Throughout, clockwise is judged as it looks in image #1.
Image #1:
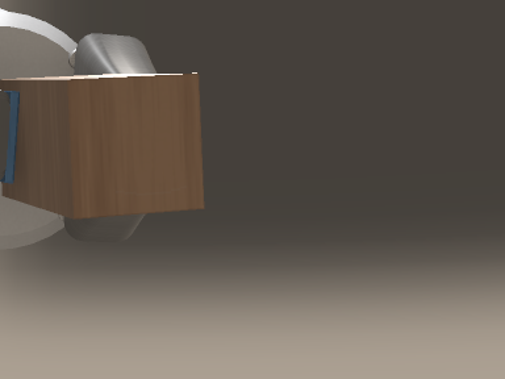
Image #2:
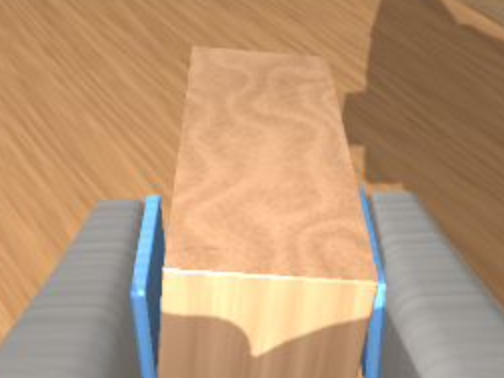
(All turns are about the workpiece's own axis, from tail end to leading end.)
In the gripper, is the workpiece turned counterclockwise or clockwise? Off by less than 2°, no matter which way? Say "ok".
Counterclockwise
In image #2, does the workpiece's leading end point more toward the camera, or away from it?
Away
